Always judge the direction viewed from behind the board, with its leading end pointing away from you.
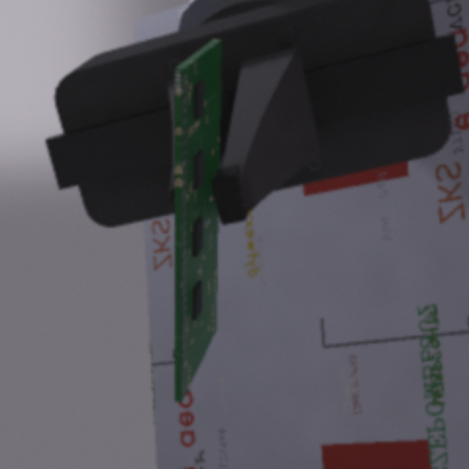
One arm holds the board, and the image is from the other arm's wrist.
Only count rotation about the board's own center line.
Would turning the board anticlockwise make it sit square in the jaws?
No
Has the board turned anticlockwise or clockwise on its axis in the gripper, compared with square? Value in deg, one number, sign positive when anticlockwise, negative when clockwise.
14.5
